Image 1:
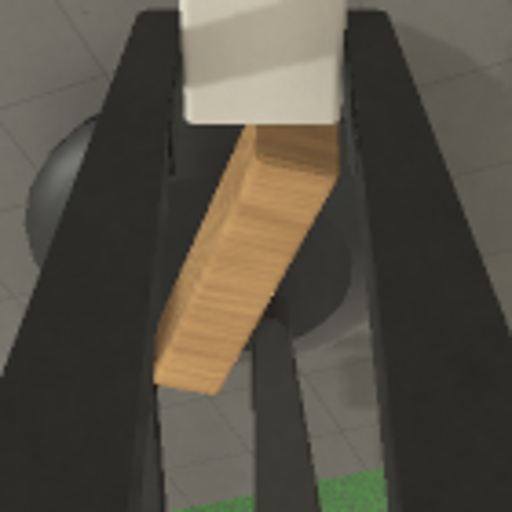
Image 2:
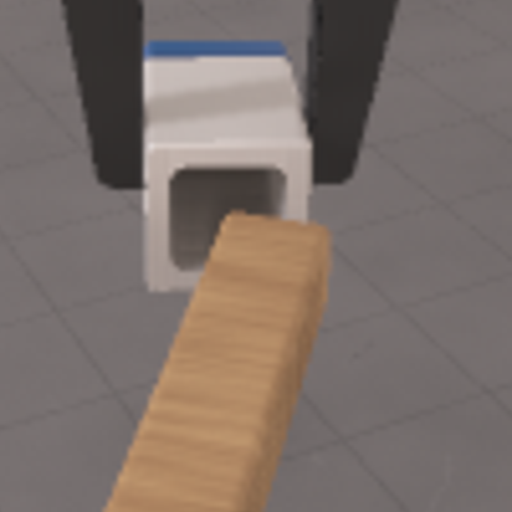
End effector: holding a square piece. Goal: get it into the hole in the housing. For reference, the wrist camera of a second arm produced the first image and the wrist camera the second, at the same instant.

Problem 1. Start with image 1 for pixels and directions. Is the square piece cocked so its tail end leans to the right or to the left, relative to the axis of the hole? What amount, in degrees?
Left, 17°

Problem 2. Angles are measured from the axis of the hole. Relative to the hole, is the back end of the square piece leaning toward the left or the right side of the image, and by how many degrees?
Toward the left side, 17 degrees

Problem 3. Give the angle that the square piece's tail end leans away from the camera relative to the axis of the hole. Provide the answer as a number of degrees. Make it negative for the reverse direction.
10

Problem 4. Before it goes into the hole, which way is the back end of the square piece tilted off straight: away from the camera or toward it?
The back end is tilted 10° away from the camera.

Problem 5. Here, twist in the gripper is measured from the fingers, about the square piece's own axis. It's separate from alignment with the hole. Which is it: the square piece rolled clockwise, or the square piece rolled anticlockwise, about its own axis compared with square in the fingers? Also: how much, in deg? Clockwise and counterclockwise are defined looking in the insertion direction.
Anticlockwise, 1°

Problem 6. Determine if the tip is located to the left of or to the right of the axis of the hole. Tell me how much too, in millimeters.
Right, 6 mm

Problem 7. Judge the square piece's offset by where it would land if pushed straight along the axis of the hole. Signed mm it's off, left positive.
-6 mm

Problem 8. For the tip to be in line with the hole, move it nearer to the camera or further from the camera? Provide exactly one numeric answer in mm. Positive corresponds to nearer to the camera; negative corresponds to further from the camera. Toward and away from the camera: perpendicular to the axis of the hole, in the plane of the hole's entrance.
1

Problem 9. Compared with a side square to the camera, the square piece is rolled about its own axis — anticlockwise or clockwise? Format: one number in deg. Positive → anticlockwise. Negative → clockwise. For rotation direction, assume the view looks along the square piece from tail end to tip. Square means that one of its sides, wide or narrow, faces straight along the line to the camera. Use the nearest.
-20

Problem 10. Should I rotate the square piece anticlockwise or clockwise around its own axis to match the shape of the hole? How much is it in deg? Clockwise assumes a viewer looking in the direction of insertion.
0°
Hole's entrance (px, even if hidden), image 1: [262, 78]
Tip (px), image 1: [299, 132]
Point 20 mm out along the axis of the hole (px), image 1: [262, 172]
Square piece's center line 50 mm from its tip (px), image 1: [220, 291]
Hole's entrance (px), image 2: [227, 220]
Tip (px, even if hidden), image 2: [277, 258]
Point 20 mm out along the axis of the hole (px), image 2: [236, 287]
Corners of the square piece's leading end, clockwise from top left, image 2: [231, 213], [327, 226], [321, 302], [230, 288]
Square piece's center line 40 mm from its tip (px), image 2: [206, 460]
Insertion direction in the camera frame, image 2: [-0.02, -0.56, 0.82]
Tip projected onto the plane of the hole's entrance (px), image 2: [270, 221]
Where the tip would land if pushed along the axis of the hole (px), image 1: [300, 77]
